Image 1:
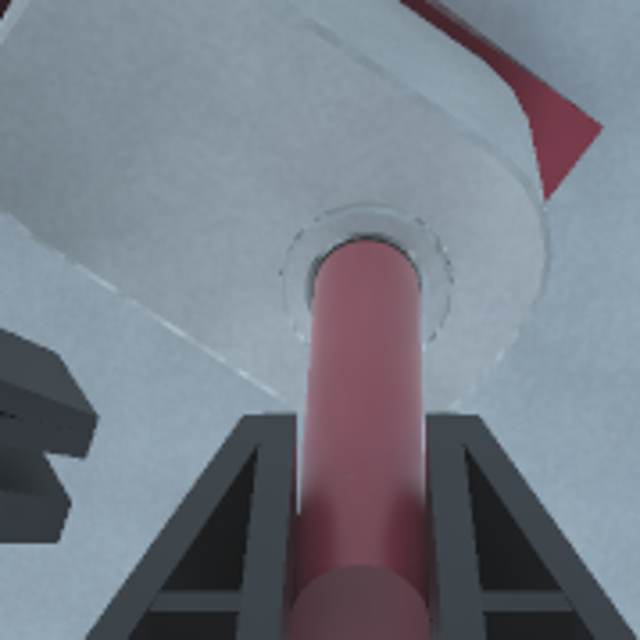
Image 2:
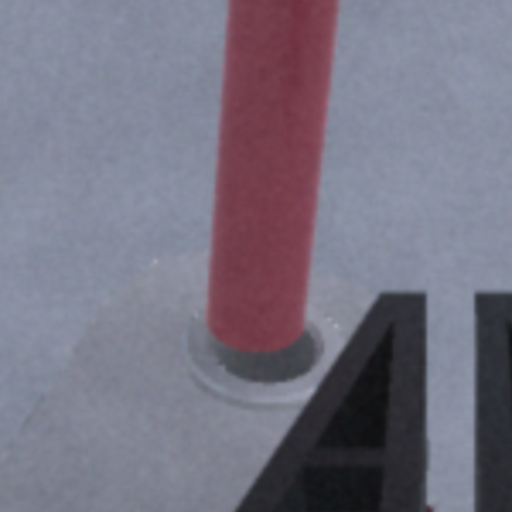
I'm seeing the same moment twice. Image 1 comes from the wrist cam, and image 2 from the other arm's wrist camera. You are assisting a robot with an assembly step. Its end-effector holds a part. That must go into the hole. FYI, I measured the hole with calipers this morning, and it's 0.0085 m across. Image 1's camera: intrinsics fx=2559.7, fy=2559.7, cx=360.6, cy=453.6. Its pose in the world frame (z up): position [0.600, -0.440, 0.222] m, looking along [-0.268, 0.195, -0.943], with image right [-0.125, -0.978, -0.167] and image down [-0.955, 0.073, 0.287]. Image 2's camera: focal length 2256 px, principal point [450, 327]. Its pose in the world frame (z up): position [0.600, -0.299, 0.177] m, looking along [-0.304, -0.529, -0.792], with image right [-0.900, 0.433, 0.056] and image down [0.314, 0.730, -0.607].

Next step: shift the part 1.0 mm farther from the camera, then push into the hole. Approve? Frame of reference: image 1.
Yes. It's already straight, so go ahead.
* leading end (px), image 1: [366, 290]
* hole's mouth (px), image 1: [366, 290]
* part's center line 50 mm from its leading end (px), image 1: [360, 587]
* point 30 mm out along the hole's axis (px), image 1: [366, 443]
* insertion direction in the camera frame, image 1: [0.00, -0.40, 0.92]
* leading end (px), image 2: [255, 318]
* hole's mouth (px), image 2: [265, 342]
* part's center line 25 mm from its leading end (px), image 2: [278, 65]
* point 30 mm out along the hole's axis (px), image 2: [290, 38]
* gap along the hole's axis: 2.8 mm
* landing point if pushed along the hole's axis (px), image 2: [253, 344]
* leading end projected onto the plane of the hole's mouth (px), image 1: [366, 278]
